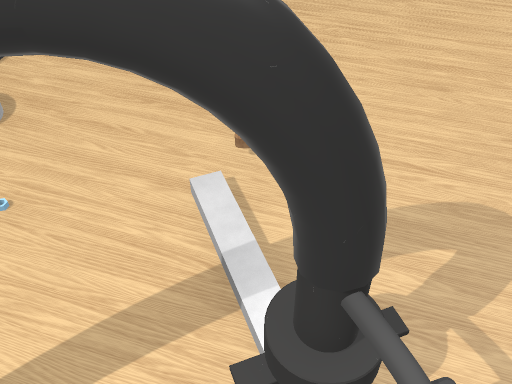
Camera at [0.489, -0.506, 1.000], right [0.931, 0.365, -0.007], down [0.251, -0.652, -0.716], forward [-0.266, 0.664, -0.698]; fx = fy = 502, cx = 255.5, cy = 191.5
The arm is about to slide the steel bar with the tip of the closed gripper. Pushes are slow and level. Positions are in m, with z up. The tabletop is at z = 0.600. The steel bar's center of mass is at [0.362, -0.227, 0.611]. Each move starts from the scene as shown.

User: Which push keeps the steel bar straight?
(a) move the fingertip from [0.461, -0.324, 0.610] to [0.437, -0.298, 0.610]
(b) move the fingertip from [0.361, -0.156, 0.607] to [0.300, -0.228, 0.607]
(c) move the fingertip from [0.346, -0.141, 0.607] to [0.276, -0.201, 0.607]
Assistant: (a)

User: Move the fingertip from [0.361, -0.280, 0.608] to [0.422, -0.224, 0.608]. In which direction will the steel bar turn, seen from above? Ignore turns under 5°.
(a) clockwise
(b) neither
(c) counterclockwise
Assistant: c

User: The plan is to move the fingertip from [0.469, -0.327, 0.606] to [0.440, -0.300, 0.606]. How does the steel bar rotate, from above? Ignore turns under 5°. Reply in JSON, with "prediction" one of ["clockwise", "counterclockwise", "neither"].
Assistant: {"prediction": "neither"}

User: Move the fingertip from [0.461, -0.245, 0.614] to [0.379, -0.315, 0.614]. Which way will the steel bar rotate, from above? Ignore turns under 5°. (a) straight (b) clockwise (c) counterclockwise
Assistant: b

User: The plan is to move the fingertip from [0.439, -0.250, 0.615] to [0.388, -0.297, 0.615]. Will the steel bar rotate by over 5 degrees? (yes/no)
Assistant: yes

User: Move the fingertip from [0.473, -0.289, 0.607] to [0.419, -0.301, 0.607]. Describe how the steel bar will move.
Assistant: It slides, and turns clockwise by about 15° (seen from above).
